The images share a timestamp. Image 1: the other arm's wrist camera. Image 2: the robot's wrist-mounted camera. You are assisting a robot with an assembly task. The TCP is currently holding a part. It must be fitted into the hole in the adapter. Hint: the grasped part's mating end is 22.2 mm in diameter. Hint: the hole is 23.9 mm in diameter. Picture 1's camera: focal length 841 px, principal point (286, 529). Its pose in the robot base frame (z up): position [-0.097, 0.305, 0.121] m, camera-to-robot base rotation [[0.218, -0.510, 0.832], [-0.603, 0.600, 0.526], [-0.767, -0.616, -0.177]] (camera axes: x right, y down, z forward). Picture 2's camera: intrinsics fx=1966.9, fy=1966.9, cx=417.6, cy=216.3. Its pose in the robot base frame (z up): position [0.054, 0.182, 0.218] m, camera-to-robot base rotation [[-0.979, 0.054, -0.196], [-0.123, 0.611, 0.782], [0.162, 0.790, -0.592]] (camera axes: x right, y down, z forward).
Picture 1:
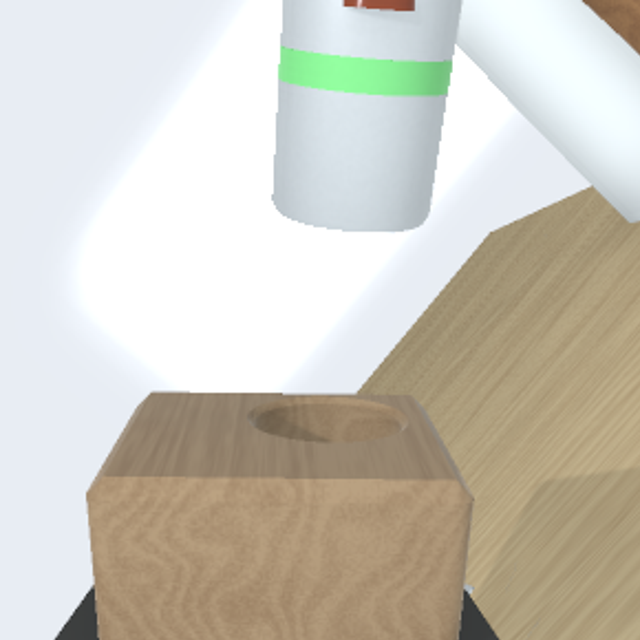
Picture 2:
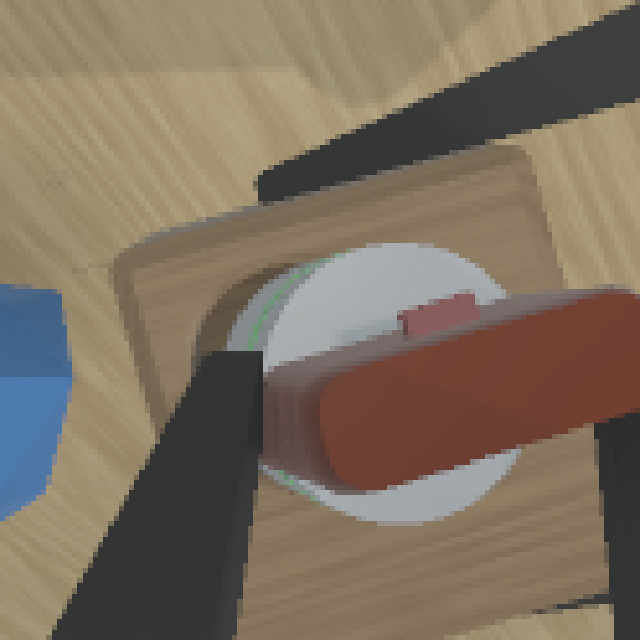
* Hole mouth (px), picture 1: (327, 417)
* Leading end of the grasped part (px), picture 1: (349, 213)
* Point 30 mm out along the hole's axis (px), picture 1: (334, 218)
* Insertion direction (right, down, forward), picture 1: [-0.01, 0.91, 0.41]
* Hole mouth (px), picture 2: (301, 373)
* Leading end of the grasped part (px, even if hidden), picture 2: (339, 378)
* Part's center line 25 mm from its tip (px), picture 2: (394, 382)
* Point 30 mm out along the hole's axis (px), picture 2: (303, 408)
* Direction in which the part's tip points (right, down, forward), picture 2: [-0.21, 0.07, 0.97]
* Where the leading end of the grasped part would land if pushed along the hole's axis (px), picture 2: (332, 346)
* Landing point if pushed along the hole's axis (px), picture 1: (341, 424)
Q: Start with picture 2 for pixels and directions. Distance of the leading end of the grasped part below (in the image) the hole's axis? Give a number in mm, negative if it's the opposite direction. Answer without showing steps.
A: -2.9
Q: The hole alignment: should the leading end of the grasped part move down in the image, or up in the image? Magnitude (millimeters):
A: 2.9 mm down
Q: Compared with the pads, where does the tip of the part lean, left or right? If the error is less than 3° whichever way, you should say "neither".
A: Left
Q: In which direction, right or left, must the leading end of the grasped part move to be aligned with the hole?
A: Left
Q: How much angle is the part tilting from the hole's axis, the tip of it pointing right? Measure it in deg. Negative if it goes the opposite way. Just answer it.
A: -8
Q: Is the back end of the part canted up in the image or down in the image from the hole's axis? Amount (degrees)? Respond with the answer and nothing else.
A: 6° up
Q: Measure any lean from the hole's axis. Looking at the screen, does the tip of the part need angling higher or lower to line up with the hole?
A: Higher
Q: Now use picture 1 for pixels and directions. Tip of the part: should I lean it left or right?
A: Right.
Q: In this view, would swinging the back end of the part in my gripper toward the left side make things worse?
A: No
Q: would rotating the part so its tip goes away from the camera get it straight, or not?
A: no
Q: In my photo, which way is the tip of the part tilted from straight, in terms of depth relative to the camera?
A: Away from the camera
